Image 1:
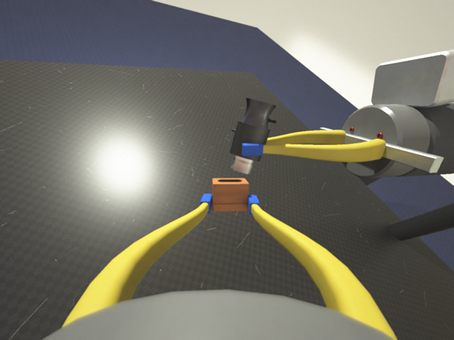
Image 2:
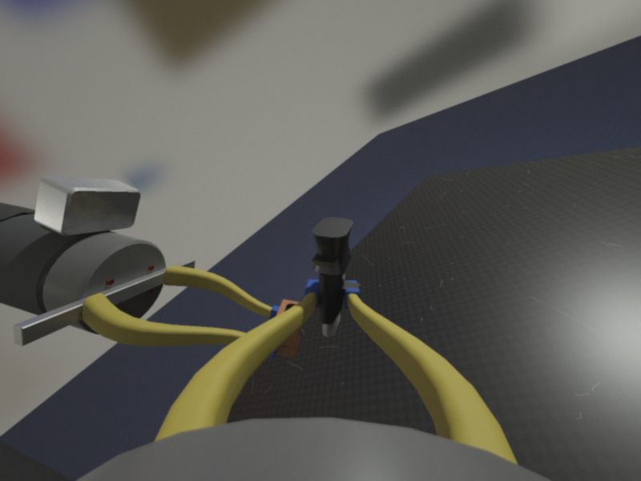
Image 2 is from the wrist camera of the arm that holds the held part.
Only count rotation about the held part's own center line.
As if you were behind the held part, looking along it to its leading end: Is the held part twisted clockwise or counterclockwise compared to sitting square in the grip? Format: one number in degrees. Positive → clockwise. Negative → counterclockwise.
15
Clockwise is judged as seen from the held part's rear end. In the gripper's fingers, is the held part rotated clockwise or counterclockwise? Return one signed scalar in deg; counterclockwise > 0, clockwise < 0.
-15
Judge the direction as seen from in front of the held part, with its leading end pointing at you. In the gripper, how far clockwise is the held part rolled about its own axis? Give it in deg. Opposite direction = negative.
-15
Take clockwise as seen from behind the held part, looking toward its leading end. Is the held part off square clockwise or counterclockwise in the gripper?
clockwise
